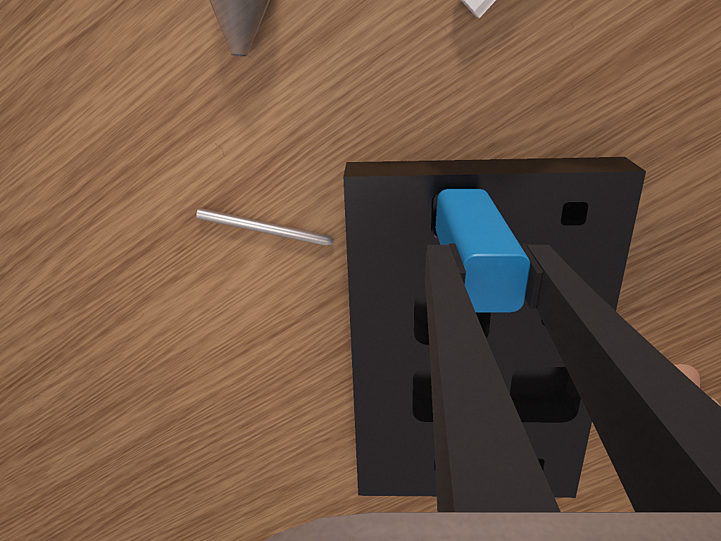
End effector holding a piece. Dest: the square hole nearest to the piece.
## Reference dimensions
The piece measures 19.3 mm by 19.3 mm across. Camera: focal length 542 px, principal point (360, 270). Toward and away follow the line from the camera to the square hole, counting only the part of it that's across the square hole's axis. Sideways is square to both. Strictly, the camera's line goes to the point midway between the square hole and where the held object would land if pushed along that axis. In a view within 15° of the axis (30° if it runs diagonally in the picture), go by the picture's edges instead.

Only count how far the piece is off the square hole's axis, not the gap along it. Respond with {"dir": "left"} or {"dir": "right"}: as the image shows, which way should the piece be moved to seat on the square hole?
{"dir": "left"}
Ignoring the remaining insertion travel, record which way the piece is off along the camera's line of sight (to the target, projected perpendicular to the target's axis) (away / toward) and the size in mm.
Toward, 5.1 mm
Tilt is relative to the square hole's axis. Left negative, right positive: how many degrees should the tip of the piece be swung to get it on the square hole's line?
2°
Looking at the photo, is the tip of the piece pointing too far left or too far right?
It's pointing too far left.
